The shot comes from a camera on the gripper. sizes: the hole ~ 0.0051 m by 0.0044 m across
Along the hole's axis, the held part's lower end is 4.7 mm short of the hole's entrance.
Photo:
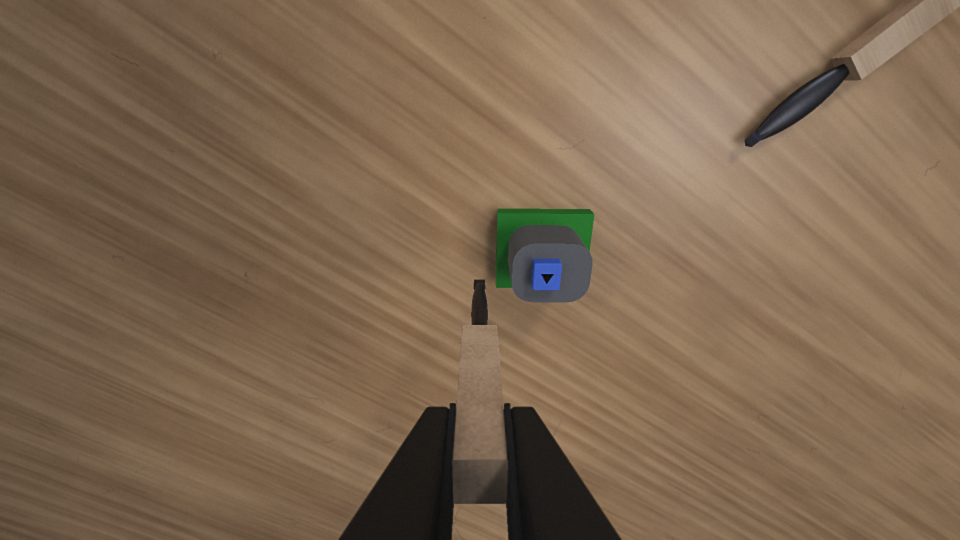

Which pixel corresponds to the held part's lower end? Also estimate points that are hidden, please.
(479, 282)

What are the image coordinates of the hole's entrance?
(547, 277)

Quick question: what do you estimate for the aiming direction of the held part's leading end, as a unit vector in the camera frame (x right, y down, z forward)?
[0.00, -0.37, 0.93]

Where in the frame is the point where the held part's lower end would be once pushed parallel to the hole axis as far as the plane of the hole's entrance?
(479, 277)

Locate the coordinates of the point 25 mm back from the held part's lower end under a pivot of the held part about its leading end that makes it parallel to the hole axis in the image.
(479, 317)

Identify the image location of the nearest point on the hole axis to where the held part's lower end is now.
(549, 282)

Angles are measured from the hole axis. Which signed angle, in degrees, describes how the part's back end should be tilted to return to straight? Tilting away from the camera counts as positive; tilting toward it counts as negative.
+2°

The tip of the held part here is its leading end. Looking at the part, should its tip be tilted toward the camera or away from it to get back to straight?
toward

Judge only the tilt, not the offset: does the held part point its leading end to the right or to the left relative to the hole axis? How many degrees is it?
left, 1°

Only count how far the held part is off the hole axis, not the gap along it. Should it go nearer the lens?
No

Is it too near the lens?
Yes
